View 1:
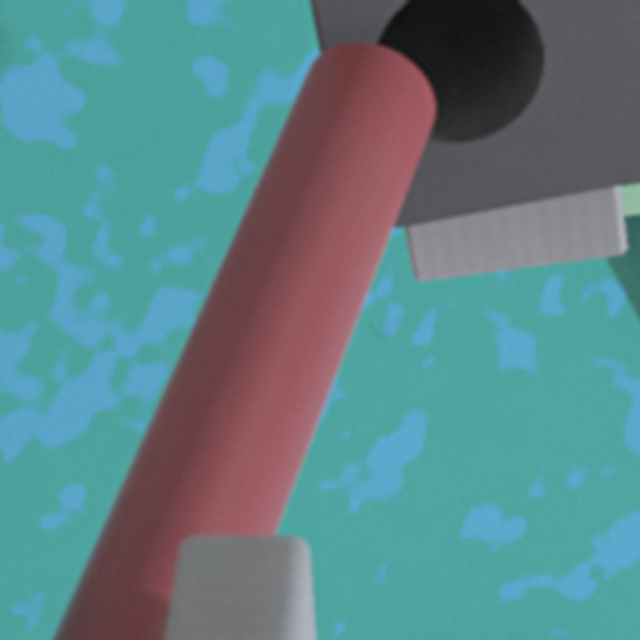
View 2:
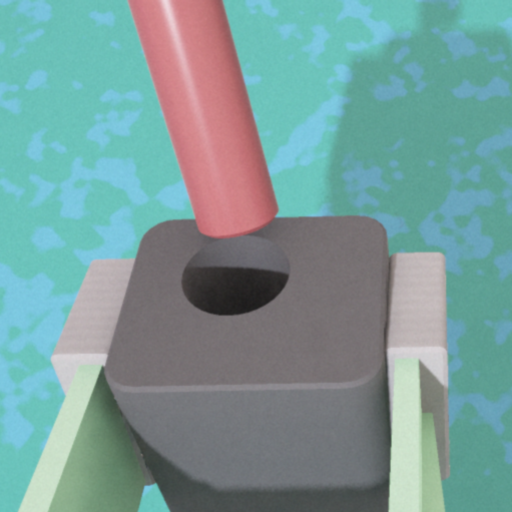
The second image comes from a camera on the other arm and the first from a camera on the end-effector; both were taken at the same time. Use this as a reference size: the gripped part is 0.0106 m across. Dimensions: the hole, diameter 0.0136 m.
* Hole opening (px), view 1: (459, 64)
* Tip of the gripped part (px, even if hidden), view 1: (371, 93)
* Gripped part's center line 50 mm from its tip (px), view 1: (172, 571)
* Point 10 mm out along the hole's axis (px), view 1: (475, 121)
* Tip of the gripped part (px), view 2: (240, 222)
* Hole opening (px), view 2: (236, 274)
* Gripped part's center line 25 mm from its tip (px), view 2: (184, 31)
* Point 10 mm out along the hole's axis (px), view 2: (220, 217)
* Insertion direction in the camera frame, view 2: [0.02, 0.68, 0.74]
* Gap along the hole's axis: 1.9 mm
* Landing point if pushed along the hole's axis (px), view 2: (242, 233)
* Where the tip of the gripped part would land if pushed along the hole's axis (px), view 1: (369, 82)

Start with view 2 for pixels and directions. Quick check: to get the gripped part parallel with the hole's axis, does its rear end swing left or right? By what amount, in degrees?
Right, 2°

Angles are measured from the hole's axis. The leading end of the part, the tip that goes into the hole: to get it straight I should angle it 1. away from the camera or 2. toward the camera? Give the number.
1

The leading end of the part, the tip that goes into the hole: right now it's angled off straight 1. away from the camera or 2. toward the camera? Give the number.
2

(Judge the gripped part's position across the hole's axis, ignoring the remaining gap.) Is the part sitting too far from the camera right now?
Yes

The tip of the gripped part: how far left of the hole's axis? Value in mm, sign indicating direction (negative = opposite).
-2.1

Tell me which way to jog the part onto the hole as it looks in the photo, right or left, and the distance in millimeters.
Left, 2.1 millimeters
